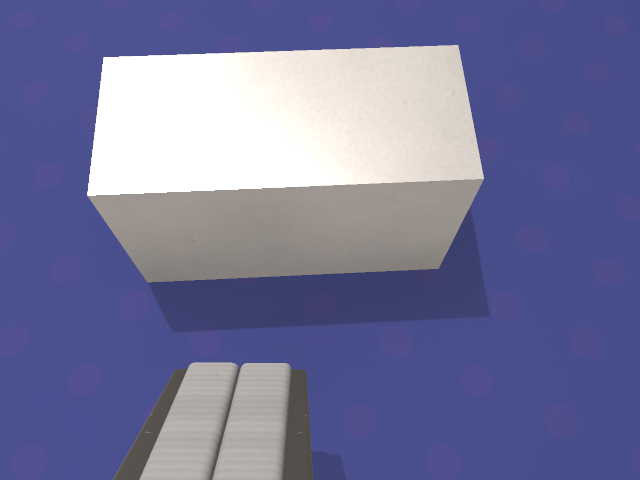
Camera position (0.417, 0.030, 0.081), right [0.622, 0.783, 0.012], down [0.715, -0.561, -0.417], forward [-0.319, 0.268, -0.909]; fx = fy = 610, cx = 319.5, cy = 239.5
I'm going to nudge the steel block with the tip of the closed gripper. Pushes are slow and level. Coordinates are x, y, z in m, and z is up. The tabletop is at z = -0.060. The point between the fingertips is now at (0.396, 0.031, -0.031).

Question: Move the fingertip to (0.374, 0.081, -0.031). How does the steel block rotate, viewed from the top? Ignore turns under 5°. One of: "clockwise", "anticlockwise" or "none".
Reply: anticlockwise
